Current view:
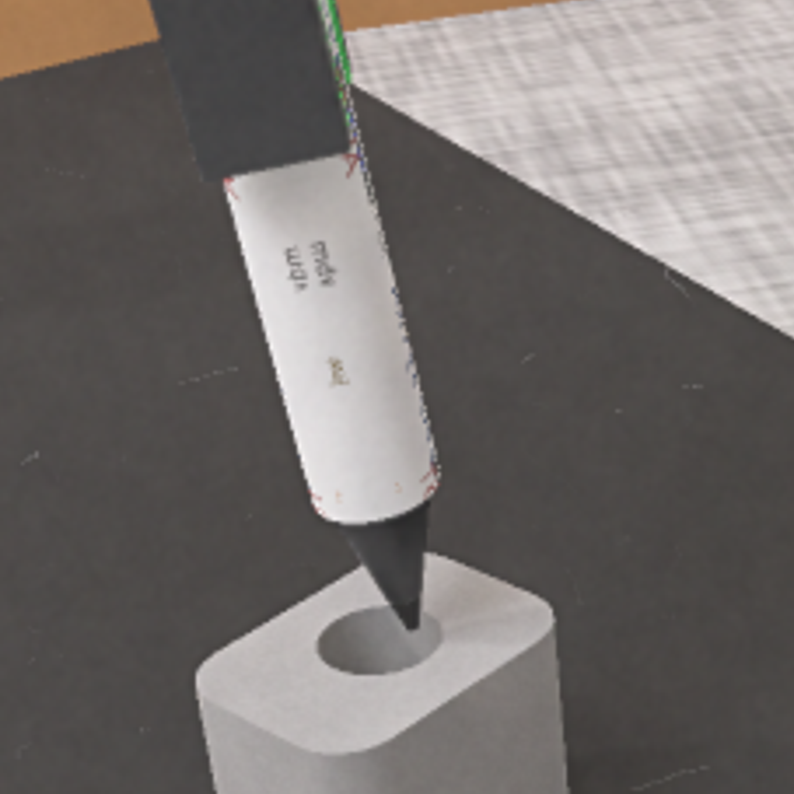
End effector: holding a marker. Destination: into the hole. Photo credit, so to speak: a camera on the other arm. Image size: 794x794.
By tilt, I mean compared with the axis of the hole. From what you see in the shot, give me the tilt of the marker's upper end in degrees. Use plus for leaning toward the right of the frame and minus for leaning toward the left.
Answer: -6°

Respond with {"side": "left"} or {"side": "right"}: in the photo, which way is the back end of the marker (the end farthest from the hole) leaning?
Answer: {"side": "left"}

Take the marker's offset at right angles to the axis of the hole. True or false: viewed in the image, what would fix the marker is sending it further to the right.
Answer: False

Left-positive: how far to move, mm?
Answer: 5 mm

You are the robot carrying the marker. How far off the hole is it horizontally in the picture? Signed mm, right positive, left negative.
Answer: +5 mm
